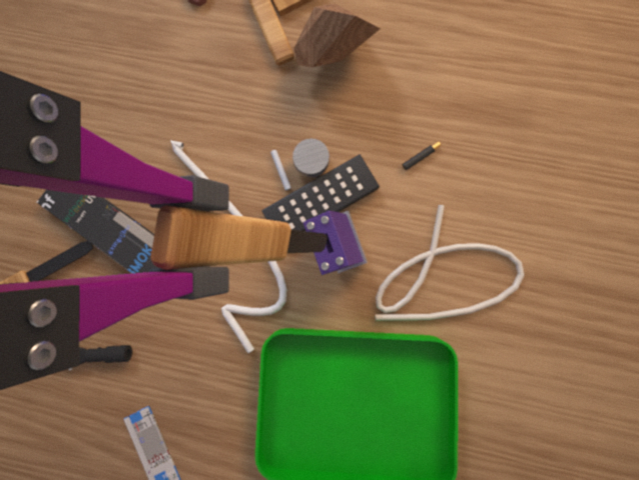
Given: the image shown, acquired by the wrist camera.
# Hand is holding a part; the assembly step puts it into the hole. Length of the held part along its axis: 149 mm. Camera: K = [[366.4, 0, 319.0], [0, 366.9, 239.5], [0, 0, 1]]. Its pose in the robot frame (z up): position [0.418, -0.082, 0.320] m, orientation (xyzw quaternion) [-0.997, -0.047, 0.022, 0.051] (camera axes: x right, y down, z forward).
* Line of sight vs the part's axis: 19.8 deg
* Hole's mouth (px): (327, 243)
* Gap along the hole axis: 0.025 m
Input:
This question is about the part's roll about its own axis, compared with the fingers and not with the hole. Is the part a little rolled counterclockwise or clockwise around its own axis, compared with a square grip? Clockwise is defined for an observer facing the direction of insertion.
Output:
Clockwise
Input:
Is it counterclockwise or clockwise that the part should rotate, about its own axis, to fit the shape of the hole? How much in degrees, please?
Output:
31.2 deg counterclockwise
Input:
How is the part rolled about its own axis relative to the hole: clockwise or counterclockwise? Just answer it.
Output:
Clockwise
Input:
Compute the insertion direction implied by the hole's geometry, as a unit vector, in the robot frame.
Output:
[0.30, 0.14, -0.94]
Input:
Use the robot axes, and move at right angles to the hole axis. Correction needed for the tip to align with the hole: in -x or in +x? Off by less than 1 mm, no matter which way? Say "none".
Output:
-x
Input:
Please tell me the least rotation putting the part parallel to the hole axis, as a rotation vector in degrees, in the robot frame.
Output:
[2, 1, 1]
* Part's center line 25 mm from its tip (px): (311, 242)
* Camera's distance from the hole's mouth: 27.8 cm
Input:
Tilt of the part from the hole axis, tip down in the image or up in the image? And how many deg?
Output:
1.7 deg down
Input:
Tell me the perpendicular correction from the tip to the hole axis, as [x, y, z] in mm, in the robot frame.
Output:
[-6.5, -1.3, -2.2]
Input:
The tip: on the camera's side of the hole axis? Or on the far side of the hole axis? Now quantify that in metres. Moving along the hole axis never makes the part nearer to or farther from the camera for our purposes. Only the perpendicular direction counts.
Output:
0.007 m to the camera's side
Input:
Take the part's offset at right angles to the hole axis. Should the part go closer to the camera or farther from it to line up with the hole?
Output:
Farther
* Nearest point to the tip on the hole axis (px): (316, 244)
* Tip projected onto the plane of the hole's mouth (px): (336, 242)
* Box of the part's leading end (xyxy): [323, 236, 327, 248]
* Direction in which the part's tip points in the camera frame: [0.35, 0.02, 0.94]
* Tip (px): (325, 242)
